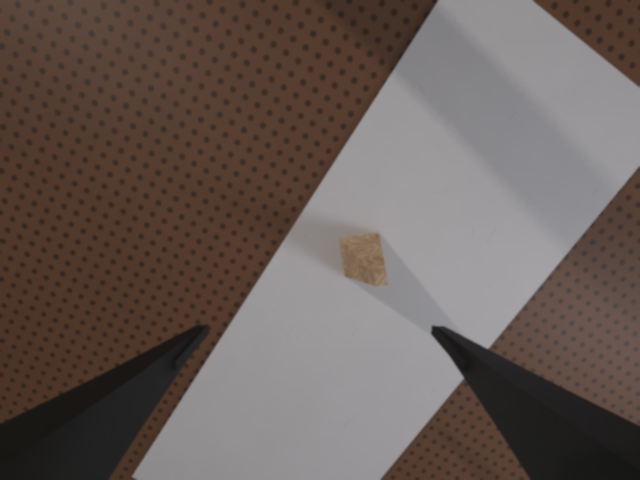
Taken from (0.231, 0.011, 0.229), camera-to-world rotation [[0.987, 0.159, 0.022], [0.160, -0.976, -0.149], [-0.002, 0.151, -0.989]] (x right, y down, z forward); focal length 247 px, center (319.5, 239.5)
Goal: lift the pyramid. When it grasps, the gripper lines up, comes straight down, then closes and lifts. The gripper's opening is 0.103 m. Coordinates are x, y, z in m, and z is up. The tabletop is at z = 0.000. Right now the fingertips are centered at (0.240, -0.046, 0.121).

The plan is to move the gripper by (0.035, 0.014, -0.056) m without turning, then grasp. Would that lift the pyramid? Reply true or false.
true

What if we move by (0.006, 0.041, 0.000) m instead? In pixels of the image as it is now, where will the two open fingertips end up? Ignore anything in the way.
(231, 244) and (465, 244)

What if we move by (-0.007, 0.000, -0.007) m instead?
(201, 319) and (411, 320)

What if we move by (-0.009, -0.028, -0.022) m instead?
(206, 352) and (387, 352)

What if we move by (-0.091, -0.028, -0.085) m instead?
(141, 290) and (267, 290)

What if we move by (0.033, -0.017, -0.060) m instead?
(290, 315) and (433, 315)

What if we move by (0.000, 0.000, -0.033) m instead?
(233, 301) and (406, 301)

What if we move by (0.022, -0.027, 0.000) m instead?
(248, 387) and (461, 388)
